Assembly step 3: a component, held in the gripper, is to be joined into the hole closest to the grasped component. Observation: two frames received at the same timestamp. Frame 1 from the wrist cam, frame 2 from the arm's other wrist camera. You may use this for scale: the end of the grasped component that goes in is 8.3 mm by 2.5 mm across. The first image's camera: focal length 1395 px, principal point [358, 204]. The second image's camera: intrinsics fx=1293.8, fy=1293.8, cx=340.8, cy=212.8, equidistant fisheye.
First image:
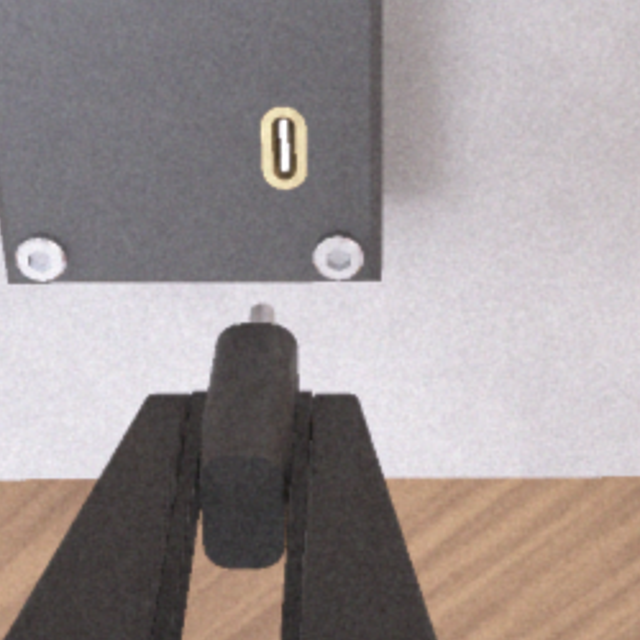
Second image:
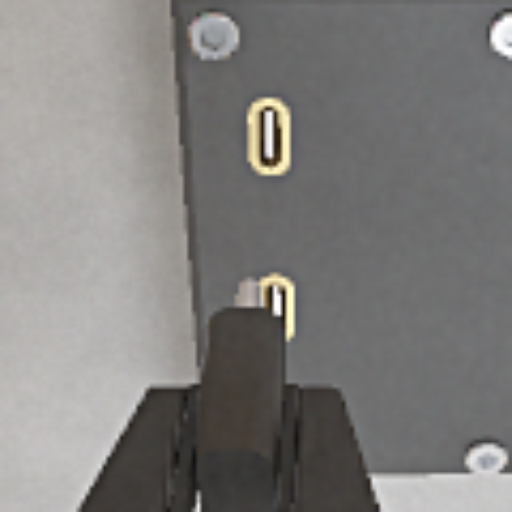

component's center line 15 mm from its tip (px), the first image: [252, 430]
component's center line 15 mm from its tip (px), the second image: [243, 408]
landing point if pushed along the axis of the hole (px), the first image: [283, 148]
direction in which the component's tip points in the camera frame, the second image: [0.00, -0.55, 0.84]

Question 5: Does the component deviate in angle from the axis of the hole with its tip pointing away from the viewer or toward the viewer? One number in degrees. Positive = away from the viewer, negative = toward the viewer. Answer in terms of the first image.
4

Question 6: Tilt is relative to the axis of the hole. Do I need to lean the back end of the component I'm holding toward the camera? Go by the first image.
No.

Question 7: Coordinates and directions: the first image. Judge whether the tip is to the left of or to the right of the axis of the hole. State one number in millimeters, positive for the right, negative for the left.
0
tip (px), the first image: [263, 339]
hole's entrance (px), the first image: [284, 148]
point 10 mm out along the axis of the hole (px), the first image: [279, 188]

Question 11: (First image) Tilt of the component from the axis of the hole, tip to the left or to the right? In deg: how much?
right, 1 degree
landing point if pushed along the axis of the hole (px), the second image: [270, 137]
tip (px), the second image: [251, 310]
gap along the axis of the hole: 40 mm
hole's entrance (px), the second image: [269, 137]
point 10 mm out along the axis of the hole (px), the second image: [265, 173]
